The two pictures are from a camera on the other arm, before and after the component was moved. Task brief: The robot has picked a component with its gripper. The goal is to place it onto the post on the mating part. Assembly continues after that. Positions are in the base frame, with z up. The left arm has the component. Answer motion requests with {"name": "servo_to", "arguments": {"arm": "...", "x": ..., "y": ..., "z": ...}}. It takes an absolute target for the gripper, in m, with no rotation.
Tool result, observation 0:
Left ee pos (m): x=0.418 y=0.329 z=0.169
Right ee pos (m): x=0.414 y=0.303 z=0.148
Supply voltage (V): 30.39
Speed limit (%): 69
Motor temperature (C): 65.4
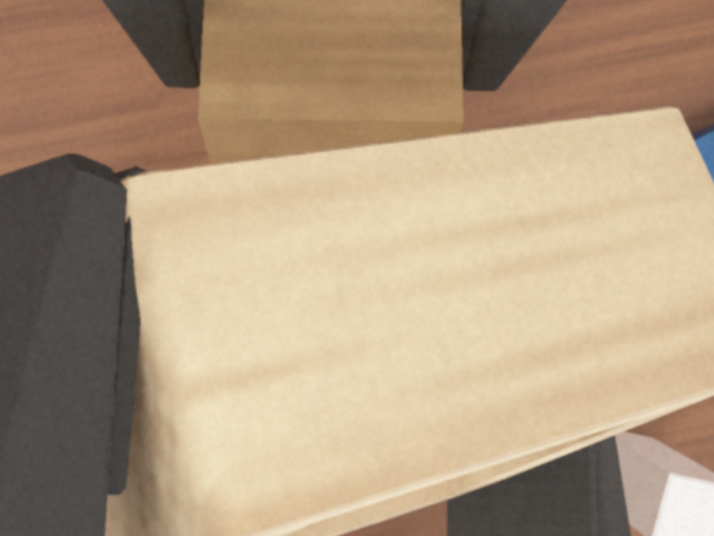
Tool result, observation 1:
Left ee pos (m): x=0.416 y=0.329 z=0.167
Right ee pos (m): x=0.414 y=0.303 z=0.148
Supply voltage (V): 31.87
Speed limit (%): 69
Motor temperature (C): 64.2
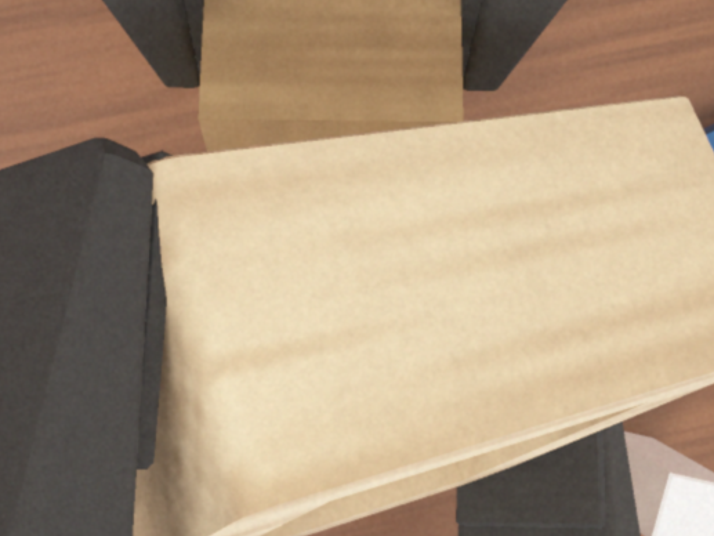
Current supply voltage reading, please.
31.87 V

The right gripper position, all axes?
x=0.414 y=0.303 z=0.148

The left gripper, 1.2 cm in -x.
{"name": "servo_to", "arguments": {"arm": "left", "x": 0.404, "y": 0.329, "z": 0.167}}
